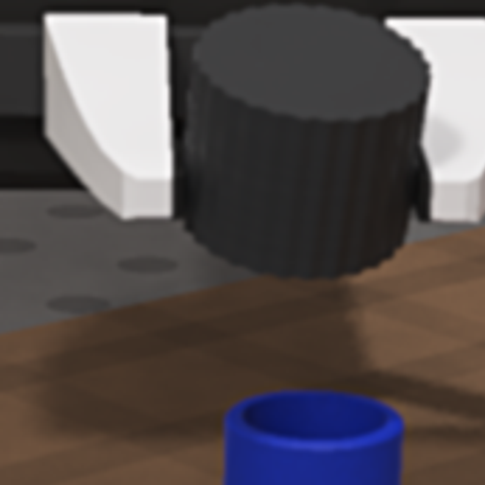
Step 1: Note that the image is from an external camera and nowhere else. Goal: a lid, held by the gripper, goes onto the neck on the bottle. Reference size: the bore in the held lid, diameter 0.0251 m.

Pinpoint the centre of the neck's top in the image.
(314, 416)
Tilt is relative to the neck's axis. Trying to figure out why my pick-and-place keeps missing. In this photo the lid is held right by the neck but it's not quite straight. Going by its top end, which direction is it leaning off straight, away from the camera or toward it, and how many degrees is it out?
Toward the camera, 16.6°
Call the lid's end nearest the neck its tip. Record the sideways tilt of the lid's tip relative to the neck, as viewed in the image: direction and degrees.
Left, 4.9°
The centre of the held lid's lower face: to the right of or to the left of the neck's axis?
left
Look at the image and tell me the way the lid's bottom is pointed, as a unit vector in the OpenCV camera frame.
[-0.09, 0.77, 0.63]
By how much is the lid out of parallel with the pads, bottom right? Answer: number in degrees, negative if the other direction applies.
-3.8
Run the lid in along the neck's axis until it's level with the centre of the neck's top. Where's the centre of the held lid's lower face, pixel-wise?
(287, 412)
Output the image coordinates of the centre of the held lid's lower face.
(293, 217)
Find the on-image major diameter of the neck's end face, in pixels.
171
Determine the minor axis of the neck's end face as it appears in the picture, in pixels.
54
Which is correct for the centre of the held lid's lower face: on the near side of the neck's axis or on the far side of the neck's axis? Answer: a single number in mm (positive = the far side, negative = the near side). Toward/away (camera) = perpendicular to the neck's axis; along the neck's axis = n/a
1.3
